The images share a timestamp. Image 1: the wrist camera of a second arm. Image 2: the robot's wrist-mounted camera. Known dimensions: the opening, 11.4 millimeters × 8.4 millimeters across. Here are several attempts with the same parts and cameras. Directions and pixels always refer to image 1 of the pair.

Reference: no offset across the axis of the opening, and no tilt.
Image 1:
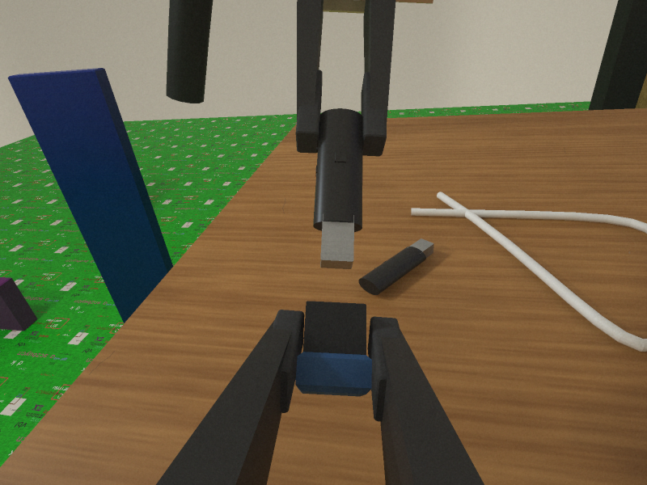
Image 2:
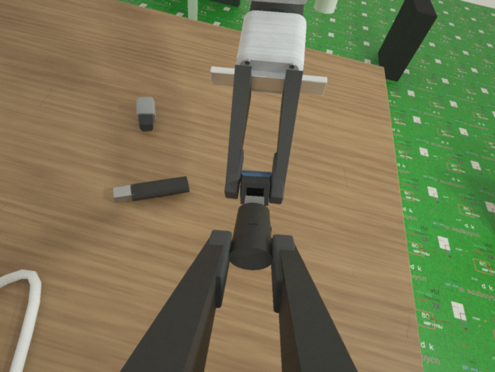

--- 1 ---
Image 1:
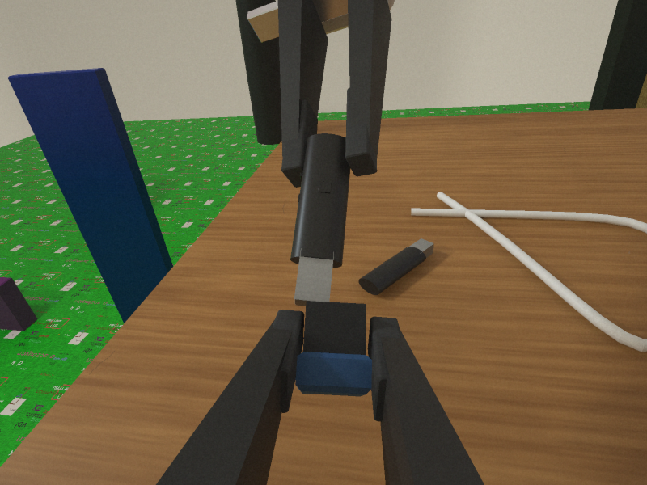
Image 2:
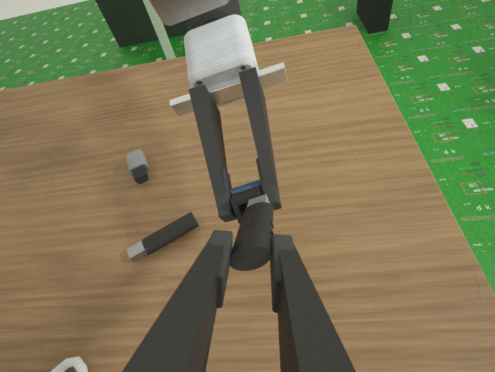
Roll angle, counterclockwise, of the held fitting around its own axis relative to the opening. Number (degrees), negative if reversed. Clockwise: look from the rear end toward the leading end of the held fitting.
2

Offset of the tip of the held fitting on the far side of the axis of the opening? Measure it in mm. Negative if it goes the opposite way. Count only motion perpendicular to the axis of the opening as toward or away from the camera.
-2

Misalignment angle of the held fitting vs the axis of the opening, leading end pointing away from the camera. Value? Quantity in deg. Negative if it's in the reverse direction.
0

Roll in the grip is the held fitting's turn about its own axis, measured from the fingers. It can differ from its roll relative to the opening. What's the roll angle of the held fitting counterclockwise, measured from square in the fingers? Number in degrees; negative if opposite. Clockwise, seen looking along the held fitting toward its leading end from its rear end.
24
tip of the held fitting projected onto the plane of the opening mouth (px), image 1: [311, 305]

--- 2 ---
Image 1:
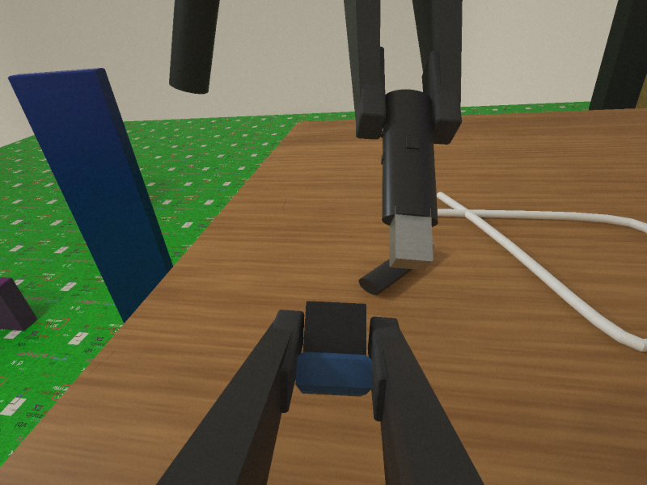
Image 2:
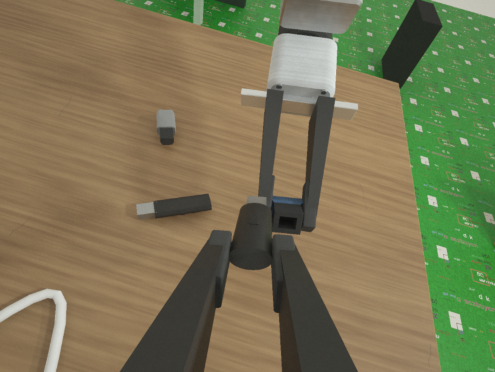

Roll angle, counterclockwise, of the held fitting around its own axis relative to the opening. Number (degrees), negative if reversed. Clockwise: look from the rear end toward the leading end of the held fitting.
2

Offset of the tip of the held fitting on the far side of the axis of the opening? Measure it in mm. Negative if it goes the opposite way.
-13

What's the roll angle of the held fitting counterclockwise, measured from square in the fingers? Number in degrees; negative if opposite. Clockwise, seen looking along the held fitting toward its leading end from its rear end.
0
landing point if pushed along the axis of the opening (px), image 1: [412, 298]

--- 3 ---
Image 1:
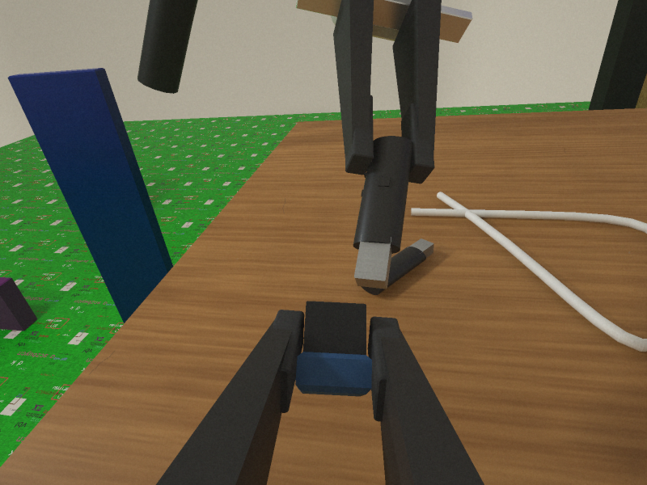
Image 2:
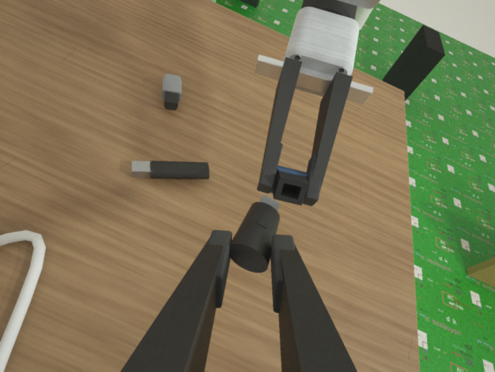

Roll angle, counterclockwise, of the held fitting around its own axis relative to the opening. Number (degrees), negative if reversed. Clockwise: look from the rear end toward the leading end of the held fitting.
-14

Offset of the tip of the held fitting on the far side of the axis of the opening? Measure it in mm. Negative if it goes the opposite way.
9

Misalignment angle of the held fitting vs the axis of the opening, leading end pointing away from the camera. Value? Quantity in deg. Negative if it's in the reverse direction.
-3

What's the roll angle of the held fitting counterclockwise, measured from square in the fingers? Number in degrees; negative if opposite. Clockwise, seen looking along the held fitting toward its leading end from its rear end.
-24
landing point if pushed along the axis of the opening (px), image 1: [370, 315]

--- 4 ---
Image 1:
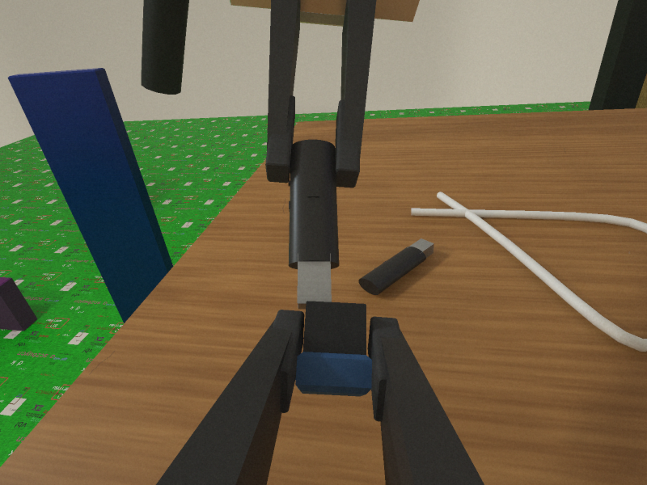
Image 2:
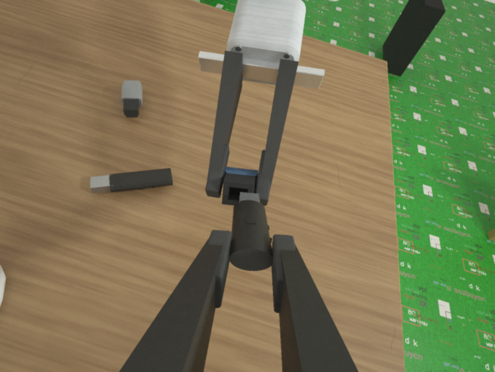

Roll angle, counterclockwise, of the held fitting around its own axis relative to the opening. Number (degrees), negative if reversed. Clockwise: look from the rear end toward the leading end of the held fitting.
1

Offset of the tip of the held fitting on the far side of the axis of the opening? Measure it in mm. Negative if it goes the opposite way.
2

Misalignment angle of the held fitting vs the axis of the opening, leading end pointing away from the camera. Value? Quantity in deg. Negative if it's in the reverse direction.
0

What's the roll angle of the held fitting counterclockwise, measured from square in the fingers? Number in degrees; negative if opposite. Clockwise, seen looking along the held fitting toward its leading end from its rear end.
-2
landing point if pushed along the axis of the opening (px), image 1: [314, 308]

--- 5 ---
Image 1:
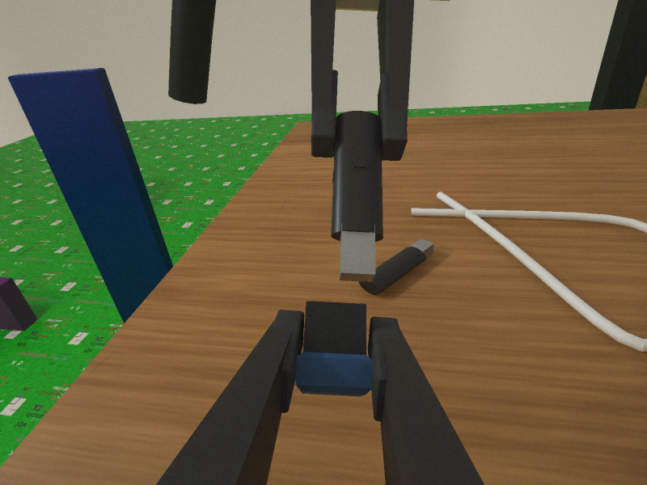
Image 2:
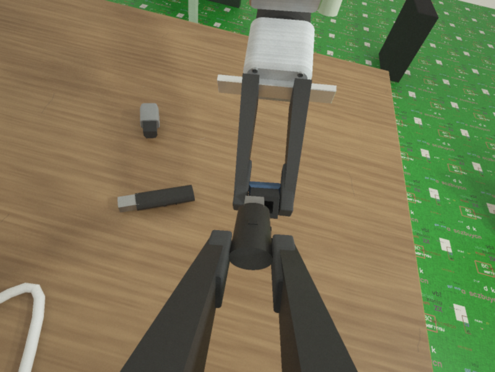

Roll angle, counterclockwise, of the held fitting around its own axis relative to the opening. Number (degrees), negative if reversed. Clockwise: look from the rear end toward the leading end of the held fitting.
0

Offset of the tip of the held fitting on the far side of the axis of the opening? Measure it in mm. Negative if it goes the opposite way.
-6

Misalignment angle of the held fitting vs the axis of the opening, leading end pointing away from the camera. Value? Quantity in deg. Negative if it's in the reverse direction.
0

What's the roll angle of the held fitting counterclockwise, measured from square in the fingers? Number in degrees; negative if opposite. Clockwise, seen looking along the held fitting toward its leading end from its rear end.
0
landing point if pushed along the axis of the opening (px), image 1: [356, 304]
